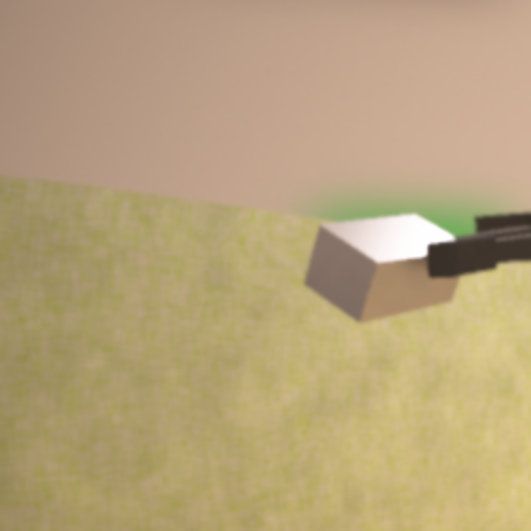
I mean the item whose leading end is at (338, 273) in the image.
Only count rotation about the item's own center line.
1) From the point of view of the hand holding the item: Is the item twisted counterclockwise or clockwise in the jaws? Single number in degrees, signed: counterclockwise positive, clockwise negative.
28.6

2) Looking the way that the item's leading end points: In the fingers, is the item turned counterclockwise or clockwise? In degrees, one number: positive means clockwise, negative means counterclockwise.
-28.6
